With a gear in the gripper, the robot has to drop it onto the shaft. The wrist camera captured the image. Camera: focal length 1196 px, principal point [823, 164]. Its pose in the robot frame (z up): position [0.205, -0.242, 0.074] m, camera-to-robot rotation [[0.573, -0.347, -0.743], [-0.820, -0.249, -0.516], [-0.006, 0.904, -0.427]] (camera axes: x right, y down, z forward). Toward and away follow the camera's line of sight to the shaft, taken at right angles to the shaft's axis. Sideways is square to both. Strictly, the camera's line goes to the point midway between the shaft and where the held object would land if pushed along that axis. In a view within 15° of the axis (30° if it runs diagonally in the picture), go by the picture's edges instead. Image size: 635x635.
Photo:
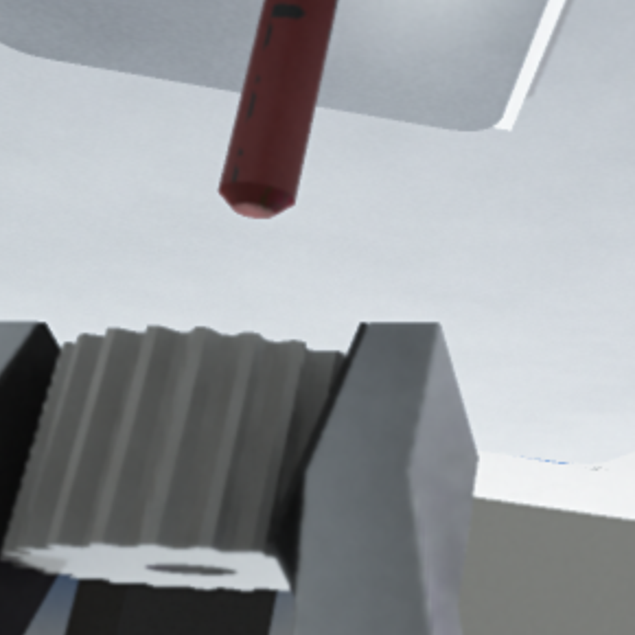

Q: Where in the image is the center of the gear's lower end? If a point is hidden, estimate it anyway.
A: [236, 373]
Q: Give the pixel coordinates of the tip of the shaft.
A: [253, 211]
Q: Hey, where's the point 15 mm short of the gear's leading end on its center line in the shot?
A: [201, 528]
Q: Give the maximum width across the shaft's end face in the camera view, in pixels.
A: 43 px
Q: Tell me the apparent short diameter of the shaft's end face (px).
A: 14 px
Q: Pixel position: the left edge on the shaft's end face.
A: [232, 208]
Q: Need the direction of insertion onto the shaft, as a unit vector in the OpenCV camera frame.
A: [0.01, -0.90, 0.43]
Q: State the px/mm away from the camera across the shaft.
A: 3.5
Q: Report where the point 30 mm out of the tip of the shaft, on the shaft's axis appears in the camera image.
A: [185, 513]
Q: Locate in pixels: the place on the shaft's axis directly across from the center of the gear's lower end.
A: [219, 362]
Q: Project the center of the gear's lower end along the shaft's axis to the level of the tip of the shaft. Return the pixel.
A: [268, 227]
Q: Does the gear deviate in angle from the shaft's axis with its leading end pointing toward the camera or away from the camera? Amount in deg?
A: away, 1°
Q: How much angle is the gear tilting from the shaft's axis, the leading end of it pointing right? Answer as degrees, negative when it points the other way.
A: 0
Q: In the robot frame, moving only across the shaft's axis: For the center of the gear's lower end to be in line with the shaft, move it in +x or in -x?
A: +x
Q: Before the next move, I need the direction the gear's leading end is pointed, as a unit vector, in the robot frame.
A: [-0.01, -0.01, -1.00]
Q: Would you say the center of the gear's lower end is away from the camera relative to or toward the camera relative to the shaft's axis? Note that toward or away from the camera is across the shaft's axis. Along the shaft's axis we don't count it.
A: away
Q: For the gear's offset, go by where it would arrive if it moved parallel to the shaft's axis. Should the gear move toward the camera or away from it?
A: toward
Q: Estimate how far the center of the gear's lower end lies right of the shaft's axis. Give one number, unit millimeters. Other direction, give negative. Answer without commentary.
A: 1.7
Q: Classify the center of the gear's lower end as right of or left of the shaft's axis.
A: right
